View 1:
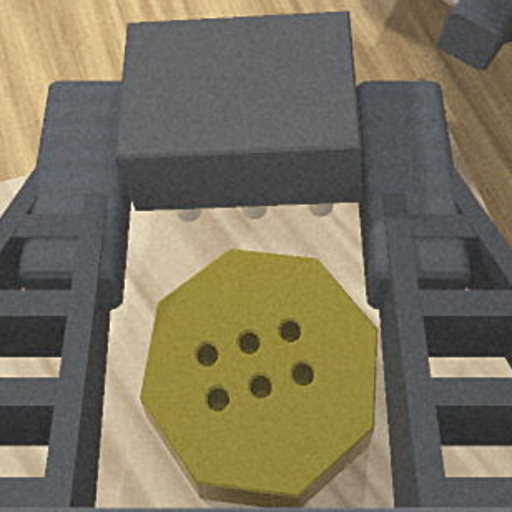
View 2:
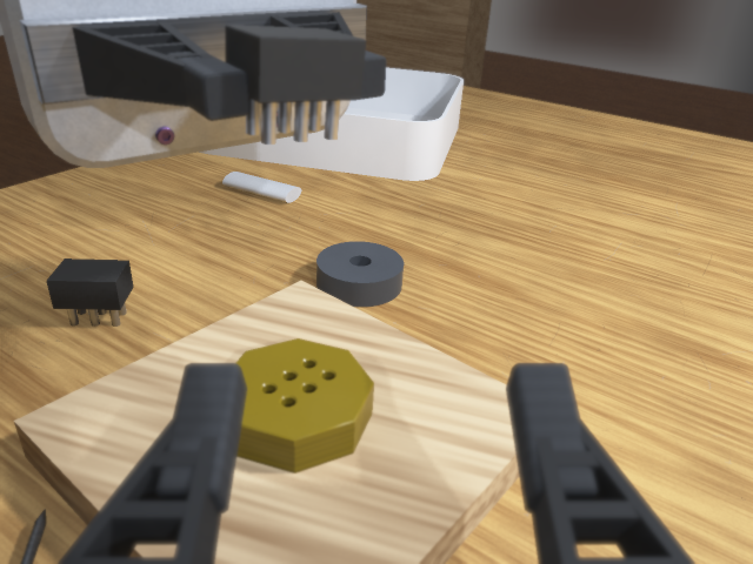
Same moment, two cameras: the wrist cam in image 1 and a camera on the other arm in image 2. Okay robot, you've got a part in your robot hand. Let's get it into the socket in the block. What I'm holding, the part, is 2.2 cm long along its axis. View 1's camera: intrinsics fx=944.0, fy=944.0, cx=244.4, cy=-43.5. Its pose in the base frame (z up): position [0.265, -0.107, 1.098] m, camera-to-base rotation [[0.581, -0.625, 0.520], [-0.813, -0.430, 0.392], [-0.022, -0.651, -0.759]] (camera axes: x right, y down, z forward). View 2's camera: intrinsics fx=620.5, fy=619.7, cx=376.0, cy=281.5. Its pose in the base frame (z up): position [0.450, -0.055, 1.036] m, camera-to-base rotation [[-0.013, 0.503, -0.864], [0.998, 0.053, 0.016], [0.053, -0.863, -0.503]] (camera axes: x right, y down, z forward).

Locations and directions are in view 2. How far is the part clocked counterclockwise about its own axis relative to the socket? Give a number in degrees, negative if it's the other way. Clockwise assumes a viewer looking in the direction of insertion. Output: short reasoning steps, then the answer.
Across its lower end, its midline runs from (256, 138) to (326, 133)
Matched to the socket, that would run from (262, 141) to (319, 131)
So it's rolled about 15° clockwise
=> -15
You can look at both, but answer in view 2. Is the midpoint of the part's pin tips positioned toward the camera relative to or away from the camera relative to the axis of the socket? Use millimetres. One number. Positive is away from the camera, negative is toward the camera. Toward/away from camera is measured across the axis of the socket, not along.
-0.1
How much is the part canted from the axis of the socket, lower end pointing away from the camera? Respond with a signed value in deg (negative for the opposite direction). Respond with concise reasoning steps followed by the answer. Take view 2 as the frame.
Lower end at (292, 135)
20 mm back along its center line: (295, 44)
If it were straight, that would be at (290, 44)
The difference has a component of 0.8 px away from the camera
At about 0.82 px/mm, that's 0.8 / 0.82 = 1.0 mm
Its top leans asin(1.0 / 20) = 3° that way, so its lower end points toward the camera
=> -3
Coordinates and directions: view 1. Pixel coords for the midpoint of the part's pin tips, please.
(254, 177)
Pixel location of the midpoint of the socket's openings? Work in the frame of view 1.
(255, 364)
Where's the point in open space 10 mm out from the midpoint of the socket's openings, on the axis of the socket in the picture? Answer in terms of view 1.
(254, 345)
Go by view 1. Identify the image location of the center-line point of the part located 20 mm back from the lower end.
(239, 92)
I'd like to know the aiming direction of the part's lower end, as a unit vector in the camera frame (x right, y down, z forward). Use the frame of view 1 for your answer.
[0.09, 0.64, 0.77]
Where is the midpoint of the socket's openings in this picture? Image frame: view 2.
(299, 381)
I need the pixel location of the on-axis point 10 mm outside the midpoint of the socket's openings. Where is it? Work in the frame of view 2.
(298, 353)
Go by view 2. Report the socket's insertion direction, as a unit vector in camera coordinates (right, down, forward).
[-0.05, 0.86, 0.50]
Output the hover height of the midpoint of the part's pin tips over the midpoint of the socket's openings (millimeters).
72.7 mm
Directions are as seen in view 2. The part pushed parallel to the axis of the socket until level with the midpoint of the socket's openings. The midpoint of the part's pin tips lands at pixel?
(296, 381)
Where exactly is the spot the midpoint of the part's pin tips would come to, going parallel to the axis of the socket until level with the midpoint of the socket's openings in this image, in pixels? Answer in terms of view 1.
(259, 365)
